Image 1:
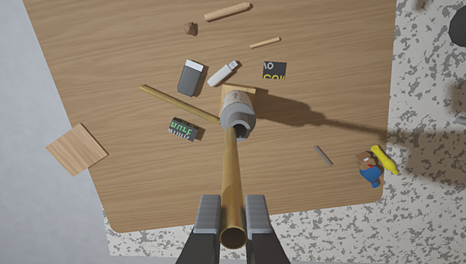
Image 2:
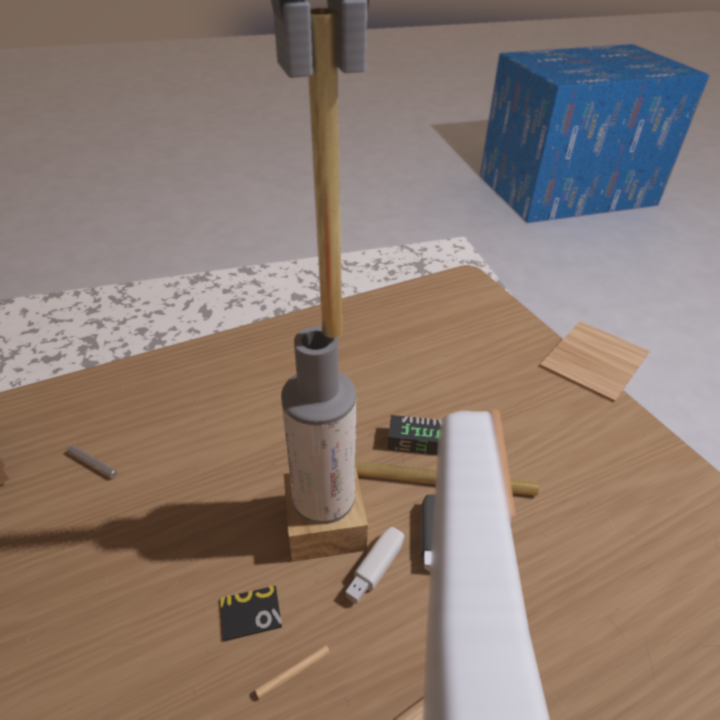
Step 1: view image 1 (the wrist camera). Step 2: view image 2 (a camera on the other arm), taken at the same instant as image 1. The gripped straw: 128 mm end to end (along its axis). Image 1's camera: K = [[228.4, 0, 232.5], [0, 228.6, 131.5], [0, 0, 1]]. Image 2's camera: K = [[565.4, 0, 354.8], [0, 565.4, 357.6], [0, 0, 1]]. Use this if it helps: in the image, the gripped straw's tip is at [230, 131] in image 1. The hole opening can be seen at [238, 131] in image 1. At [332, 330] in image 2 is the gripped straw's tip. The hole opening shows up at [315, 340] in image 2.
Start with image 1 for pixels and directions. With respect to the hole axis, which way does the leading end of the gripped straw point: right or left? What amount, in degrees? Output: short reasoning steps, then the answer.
Leading end at [230, 131]
50 mm back along its center line: [230, 153]
If it were straight, that would be at [229, 155]
The difference has a component of 1.5 px right
At about 1.51 px/mm, that's 1.5 / 1.51 = 1.0 mm
Its back end leans asin(1.0 / 50) = 1° that way, so its leading end points left
So: 1° left
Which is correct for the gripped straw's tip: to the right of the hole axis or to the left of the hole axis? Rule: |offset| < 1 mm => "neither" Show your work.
Leading end at [230, 131], hole at [238, 131]
Gap along the axis ≈ 4.3 mm
Pushed straight in, it lands at [230, 130]
Its miss has a component of 8.5 px left
Scale that way ≈ 1.12 px/mm
Offset = 8.5 / 1.12 = 7.6 mm
So: Left
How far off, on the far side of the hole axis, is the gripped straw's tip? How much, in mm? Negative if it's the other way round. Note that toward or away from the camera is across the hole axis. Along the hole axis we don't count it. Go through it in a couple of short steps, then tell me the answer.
Image 1: leading end at [230, 131], hole at [238, 131]
Image 2: leading end at [332, 330], hole at [315, 340]
Let g be the gap along the axis, d the offset away from image 1's camera, and s the offset to the right in image 1
s ≈ -7.6 mm
In image 1 it looks 0.2 mm out along the axis: 0.32 g + 0.95 d + 0.06 s = 0.2
In image 2 it looks 3.9 mm out along the axis: 0.77 g + 0.62 d - 0.15 s = 3.9
Solving: g = 4.2 mm, d = -0.7 mm
So: -0.7
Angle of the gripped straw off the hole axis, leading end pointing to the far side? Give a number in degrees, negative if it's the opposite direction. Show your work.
Leading end at [230, 131]
50 mm back along its center line: [230, 153]
If it were straight, that would be at [229, 155]
The difference has a component of 2.8 px to the near side
At about 1.38 px/mm, that's 2.8 / 1.38 = 2.0 mm
Its back end leans asin(2.0 / 50) = 2° that way, so its leading end points to the far side
So: 2
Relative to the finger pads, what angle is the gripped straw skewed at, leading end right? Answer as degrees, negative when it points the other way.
-1
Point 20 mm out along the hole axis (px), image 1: [239, 138]
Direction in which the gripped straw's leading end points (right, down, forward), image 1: [-0.02, -0.28, 0.96]
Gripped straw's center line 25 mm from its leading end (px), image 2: [330, 286]
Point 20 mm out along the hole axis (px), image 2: [314, 304]
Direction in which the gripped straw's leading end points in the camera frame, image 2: [0.00, 0.72, 0.70]
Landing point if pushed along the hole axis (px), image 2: [332, 337]
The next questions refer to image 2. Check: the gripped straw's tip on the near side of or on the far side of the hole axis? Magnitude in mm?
1.2 mm to the far side
